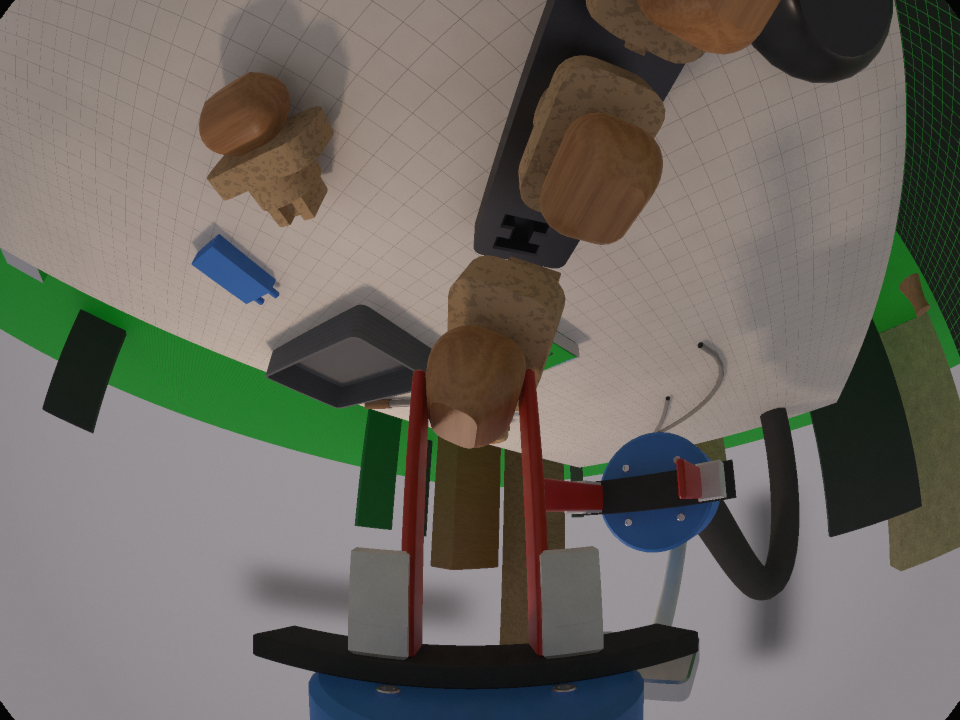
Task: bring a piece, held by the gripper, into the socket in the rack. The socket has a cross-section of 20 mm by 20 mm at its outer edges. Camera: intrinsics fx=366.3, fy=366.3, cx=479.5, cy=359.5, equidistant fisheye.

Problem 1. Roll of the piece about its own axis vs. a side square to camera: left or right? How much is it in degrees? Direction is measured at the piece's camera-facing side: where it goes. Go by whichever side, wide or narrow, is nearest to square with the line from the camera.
13° left

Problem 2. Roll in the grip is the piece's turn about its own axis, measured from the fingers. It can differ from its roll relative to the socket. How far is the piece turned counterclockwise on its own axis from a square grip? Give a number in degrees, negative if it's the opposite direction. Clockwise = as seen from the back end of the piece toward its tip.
-4

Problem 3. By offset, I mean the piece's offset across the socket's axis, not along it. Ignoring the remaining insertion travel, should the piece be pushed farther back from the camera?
Yes.

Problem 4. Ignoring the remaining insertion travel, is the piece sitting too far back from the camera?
No.

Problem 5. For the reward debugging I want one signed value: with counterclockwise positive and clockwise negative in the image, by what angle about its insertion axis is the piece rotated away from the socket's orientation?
11°

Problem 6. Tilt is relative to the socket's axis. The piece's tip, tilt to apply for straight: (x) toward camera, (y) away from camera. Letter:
x

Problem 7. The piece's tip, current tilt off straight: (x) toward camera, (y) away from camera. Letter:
y

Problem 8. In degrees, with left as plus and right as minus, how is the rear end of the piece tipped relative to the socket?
+20°

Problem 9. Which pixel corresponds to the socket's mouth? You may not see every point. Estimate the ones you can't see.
(522, 236)

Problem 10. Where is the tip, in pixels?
(531, 284)

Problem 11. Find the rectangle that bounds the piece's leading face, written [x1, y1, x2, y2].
[506, 257, 559, 309]

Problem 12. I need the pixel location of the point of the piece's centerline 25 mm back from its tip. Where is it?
(509, 325)

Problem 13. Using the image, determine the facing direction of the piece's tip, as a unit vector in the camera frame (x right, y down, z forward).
[0.40, -0.69, 0.60]

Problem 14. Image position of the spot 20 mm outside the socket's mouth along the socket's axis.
(523, 269)

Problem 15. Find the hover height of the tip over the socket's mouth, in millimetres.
33.8

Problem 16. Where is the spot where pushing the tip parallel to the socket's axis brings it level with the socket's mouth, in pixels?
(527, 224)

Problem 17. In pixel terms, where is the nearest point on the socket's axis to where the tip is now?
(525, 295)

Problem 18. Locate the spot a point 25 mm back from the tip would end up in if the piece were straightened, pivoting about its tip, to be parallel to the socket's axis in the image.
(535, 341)
